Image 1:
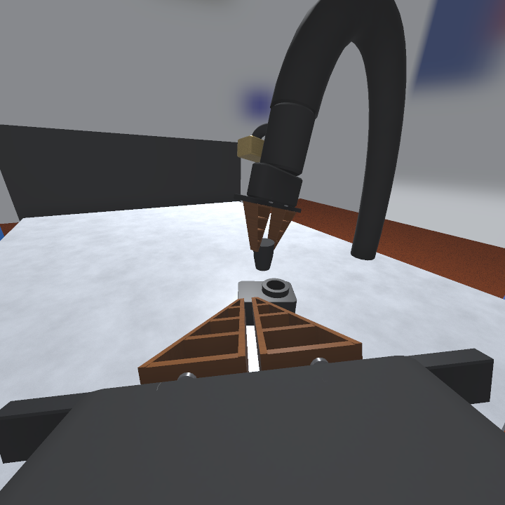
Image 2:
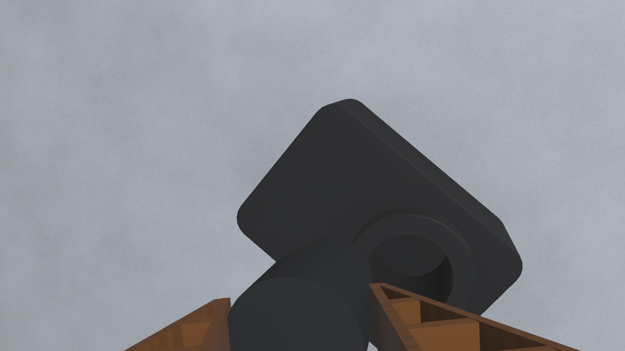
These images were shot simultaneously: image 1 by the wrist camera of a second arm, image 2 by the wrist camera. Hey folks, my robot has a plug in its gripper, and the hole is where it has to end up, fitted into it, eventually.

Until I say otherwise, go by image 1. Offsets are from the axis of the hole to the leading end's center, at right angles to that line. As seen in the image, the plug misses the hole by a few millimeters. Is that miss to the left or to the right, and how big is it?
To the left, 21 mm

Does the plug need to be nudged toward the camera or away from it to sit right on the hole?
Away from it

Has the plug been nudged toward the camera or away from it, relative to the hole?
Toward it

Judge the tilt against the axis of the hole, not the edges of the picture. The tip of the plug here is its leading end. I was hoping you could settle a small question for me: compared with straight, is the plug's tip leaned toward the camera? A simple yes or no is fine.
No

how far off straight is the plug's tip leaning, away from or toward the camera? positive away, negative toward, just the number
+2.7°

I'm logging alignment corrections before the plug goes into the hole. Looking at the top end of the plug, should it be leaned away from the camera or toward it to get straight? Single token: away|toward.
away
